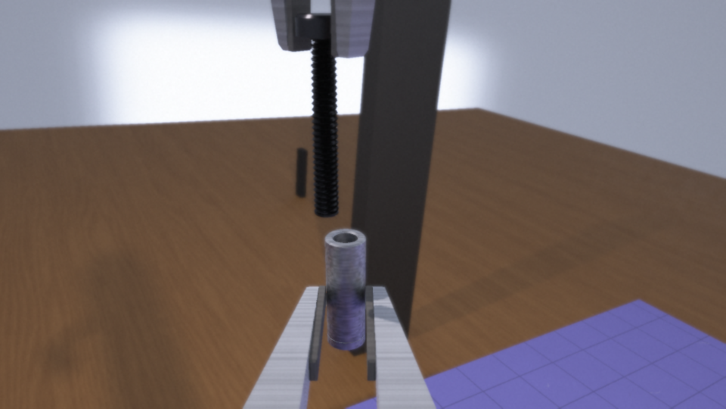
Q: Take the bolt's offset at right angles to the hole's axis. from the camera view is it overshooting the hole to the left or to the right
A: to the left
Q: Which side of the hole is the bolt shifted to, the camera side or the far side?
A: The camera side, 7 mm.
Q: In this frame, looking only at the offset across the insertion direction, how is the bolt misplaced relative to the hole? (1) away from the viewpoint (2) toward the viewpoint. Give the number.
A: 2
